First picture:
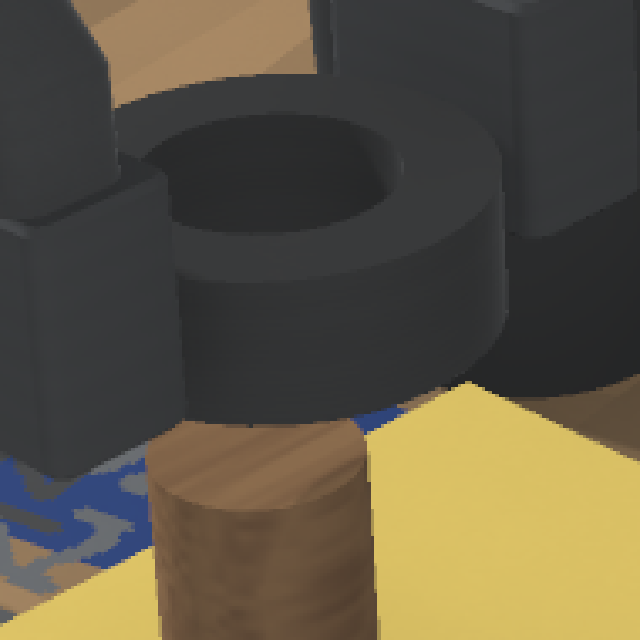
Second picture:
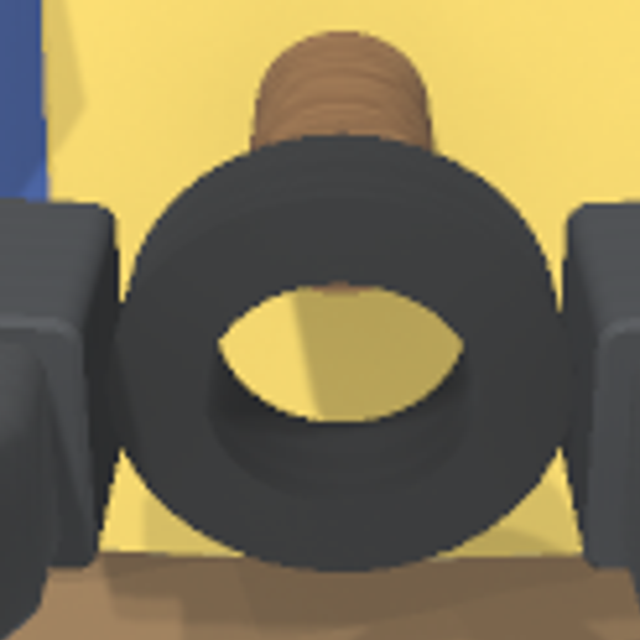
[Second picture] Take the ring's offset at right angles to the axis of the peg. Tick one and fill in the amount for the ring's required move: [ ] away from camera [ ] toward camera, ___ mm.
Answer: Toward camera, 3 mm

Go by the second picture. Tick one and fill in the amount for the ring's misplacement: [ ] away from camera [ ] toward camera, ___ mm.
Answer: Away from camera, 3 mm

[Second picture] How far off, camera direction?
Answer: 3 mm too far from the camera.
